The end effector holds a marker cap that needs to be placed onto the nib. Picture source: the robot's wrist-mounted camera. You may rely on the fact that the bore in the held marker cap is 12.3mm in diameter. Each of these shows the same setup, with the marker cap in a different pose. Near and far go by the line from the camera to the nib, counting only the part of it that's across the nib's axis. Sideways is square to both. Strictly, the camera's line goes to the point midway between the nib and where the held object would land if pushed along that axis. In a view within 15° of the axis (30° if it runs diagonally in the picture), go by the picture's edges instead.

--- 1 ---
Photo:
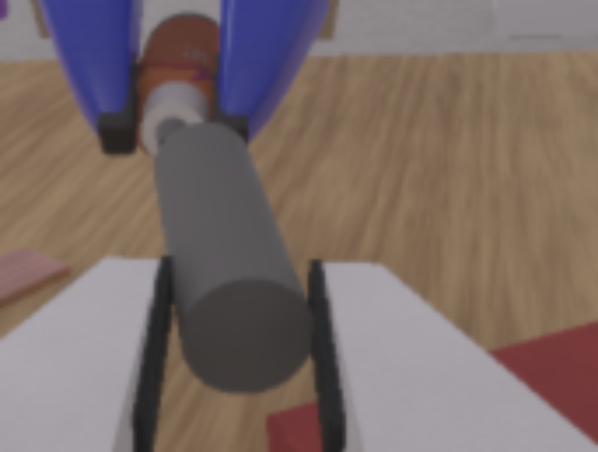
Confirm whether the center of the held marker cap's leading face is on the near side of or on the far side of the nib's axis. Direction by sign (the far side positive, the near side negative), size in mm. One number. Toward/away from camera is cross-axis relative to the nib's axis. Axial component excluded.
0.3
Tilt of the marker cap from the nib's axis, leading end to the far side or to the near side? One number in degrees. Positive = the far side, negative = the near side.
-2
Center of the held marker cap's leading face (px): [202, 167]
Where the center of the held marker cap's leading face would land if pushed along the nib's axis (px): [203, 155]

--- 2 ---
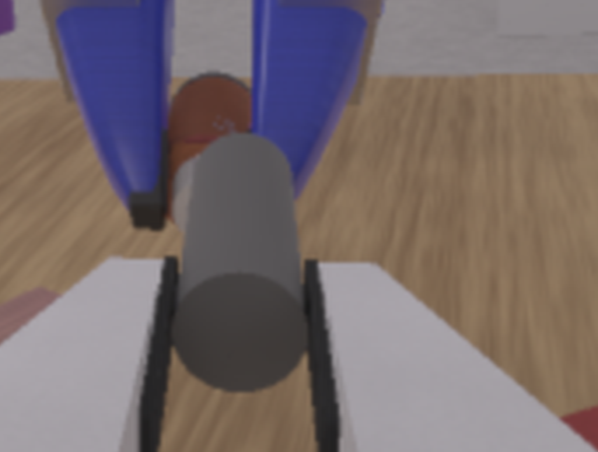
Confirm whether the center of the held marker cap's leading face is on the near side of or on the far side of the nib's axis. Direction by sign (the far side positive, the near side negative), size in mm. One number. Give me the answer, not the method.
-8.8
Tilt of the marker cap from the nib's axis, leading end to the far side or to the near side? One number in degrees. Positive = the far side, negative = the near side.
0
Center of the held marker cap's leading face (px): [241, 179]
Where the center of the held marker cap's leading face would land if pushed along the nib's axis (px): [241, 178]

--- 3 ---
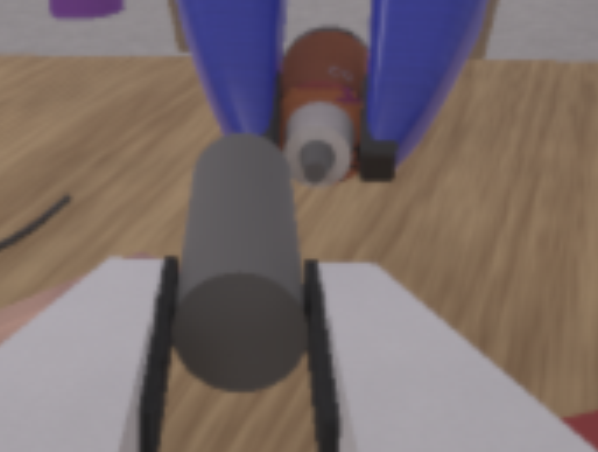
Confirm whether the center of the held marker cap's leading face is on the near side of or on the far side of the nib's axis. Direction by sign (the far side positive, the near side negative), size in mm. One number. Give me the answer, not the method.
2.6
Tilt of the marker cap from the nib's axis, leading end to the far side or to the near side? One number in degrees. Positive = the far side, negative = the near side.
1
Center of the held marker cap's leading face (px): [241, 179]
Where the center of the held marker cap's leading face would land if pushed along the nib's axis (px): [243, 174]

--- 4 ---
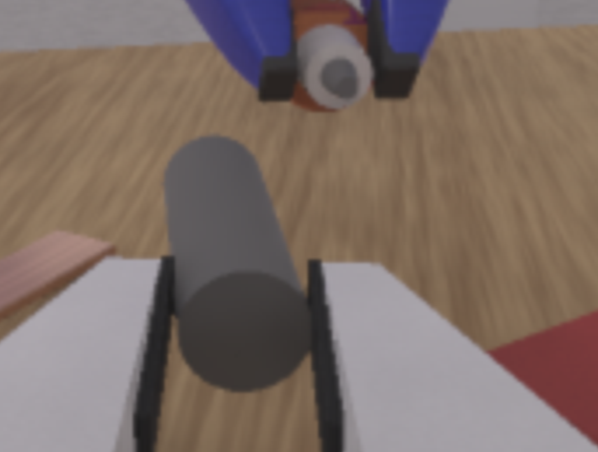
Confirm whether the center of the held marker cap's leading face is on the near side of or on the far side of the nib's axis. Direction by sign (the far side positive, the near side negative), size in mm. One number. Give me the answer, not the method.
4.1
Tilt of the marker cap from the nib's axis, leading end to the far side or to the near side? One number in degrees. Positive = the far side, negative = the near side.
0
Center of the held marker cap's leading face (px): [212, 181]
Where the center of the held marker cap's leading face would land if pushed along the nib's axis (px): [211, 176]

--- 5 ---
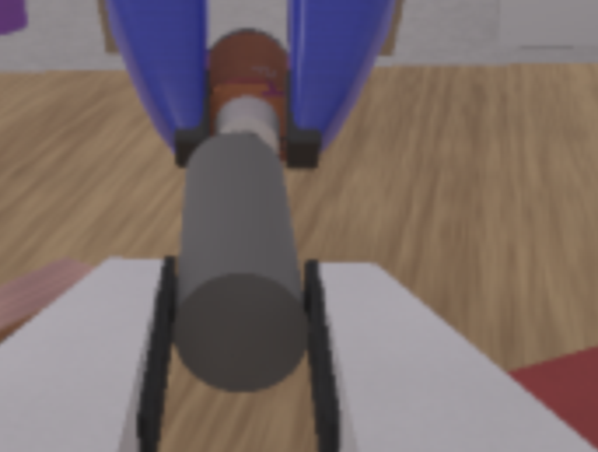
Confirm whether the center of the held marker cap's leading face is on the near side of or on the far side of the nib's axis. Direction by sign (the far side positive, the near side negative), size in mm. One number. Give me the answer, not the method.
-1.0
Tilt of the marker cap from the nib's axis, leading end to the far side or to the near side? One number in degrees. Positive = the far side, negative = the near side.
-1
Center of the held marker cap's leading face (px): [234, 178]
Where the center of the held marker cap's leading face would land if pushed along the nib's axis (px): [235, 154]

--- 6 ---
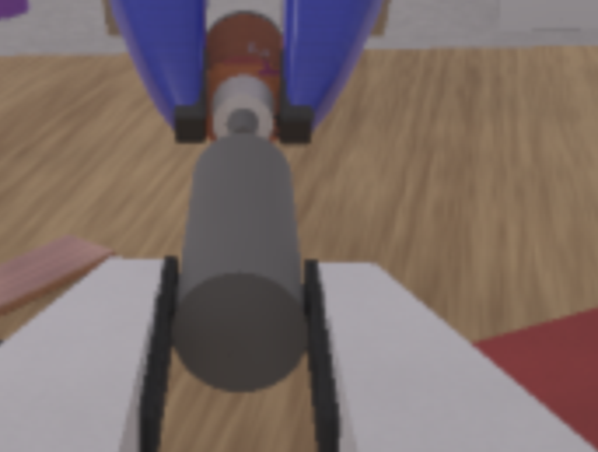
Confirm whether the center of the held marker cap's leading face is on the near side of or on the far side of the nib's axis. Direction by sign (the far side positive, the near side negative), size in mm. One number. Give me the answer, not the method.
0.0
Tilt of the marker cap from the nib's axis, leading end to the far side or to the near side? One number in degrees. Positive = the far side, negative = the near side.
0
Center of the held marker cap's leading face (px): [241, 179]
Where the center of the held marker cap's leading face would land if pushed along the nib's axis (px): [242, 136]

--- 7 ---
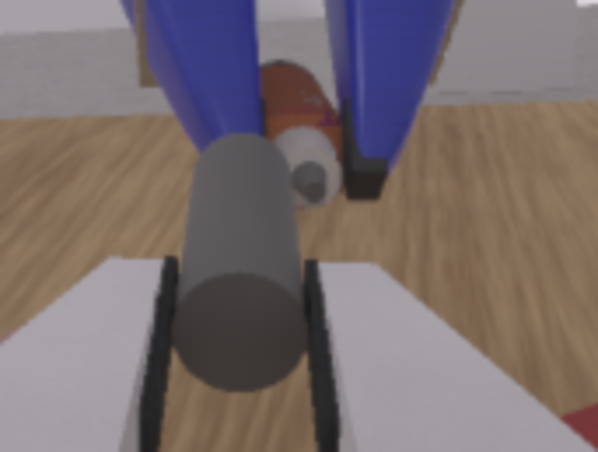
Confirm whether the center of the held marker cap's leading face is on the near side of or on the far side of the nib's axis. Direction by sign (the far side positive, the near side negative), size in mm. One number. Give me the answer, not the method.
-6.2
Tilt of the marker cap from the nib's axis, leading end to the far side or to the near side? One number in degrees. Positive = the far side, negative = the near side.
-2
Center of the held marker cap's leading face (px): [241, 179]
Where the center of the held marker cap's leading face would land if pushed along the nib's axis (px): [241, 175]

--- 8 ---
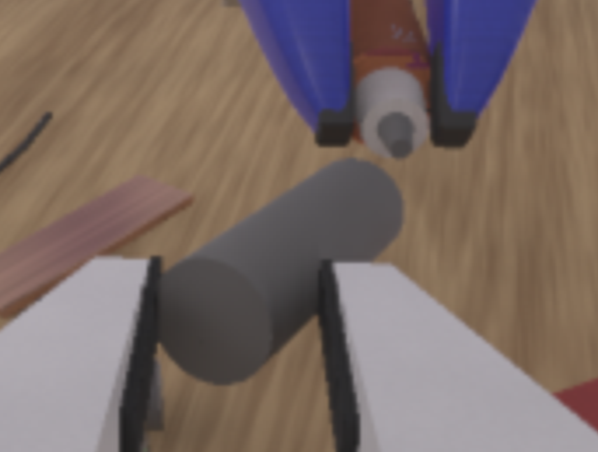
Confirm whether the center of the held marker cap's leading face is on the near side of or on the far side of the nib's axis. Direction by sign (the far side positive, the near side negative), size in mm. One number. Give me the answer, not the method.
3.0
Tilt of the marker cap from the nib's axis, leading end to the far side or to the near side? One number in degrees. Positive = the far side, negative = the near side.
19
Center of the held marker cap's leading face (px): [355, 206]
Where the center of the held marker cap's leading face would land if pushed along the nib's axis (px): [350, 177]
